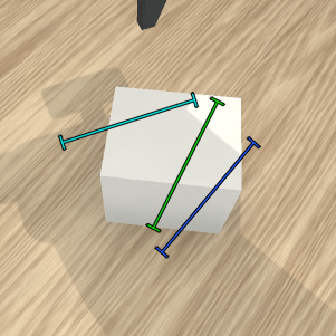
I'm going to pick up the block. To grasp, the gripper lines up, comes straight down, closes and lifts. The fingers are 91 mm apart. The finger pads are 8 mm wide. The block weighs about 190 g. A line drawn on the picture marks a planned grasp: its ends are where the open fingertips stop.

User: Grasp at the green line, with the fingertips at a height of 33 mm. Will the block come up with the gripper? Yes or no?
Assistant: Yes
